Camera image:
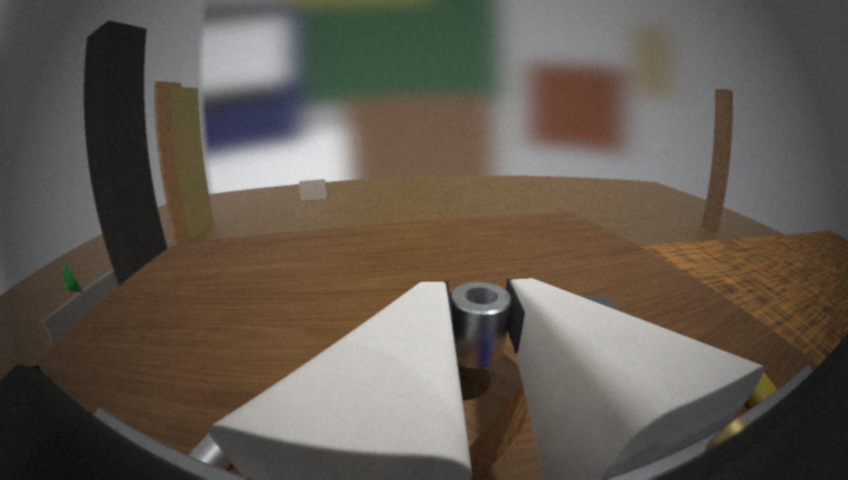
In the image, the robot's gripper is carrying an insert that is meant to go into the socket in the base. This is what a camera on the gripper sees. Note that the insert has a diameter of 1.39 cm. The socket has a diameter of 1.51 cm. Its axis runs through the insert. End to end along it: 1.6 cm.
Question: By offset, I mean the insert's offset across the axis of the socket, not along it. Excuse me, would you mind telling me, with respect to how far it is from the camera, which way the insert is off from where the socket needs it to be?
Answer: Too far from the camera
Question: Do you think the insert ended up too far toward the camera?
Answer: No
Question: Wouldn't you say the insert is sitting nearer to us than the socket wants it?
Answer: No
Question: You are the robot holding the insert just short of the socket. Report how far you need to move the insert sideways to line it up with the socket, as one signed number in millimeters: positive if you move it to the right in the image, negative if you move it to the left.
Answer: -3.0 mm
